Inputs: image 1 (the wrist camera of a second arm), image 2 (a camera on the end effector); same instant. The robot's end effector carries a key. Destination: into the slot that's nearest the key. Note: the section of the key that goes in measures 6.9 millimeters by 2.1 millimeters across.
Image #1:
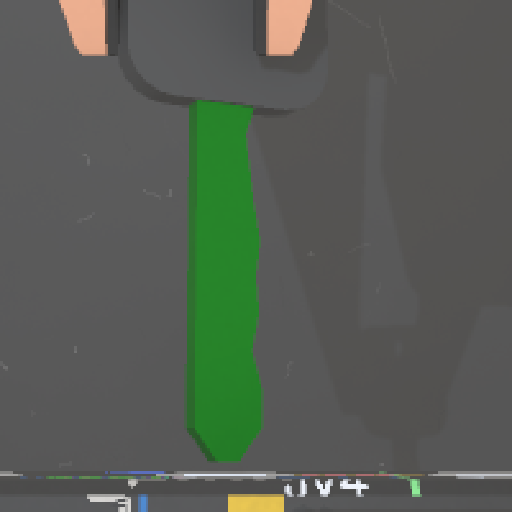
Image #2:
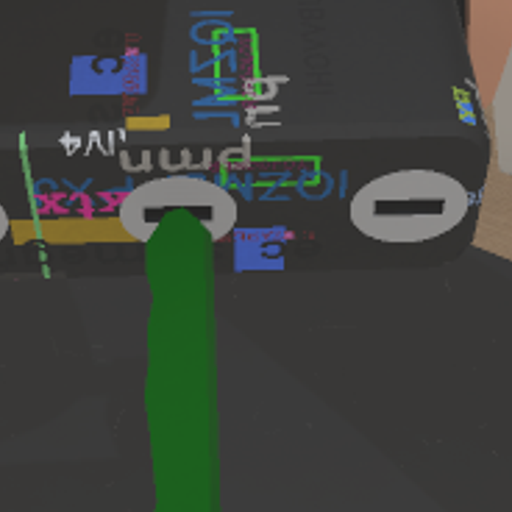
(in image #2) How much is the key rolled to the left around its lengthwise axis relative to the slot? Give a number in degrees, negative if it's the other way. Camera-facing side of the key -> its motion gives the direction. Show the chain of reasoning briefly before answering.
Across its leading end, its midline runs from (170, 217) to (187, 212)
Matched to the slot, that would run from (169, 215) to (188, 215)
So it's rolled about 25° to the left
=> 25
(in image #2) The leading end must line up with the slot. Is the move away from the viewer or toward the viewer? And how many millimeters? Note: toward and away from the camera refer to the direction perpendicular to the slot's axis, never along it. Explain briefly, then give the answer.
Image #2: leading end at (179, 215), slot at (178, 213)
Image #1: leading end at (223, 462), slot at (225, 475)
Let g be the gap along the axis, d the offset away from image #2's camera, and s the offset to the right in image #2
s ≈ 0.1 mm
In image #2 it looks 0.2 mm out along the axis: 0.81 g + 0.59 d = 0.2
In image #1 it looks 1.1 mm out along the axis: 1.0 g + 0.03 d = 1.1
Solving: g = 1.1 mm, d = -1.2 mm
=> 1.2 mm away
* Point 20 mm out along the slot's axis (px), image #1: (225, 257)
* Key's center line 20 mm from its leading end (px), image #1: (224, 243)
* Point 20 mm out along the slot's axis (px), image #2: (179, 384)
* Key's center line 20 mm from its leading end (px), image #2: (179, 388)
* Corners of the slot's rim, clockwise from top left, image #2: (142, 206), (212, 204), (213, 220), (144, 222)
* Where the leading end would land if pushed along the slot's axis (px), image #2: (179, 206)
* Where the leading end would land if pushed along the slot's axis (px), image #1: (223, 475)
